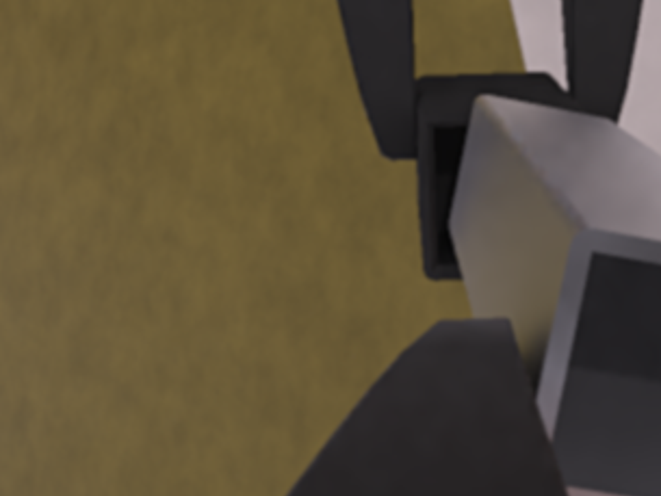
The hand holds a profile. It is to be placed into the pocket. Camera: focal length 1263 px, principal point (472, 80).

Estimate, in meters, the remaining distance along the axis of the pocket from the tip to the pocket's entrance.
Unclear from nearly end-on: roughly 0.000 to 0.017 m. A side view would settle it.
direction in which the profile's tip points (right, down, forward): [-0.07, -0.09, 0.99]
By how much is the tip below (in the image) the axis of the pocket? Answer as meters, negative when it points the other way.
-0.004
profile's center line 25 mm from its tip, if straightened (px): (554, 220)
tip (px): (531, 176)
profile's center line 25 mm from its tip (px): (557, 212)
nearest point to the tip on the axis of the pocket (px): (509, 203)
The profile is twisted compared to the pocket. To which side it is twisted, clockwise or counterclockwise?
Clockwise
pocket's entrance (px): (506, 195)
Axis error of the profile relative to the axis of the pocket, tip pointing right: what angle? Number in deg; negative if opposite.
-1
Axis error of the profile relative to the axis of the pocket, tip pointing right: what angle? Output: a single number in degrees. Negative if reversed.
-1
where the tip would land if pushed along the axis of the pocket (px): (528, 169)
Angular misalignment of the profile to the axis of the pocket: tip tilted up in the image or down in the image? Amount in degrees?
2° down
